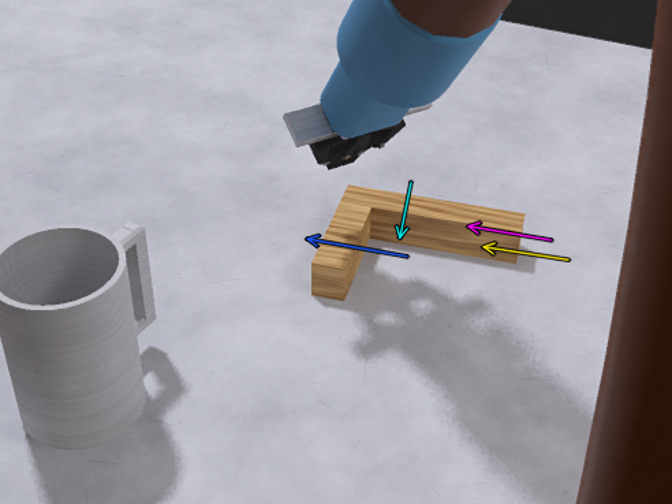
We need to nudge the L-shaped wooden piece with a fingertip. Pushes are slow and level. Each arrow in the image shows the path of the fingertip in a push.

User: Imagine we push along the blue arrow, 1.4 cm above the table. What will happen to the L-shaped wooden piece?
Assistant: It slides, and turns clockwise by about 20° (seen from above).
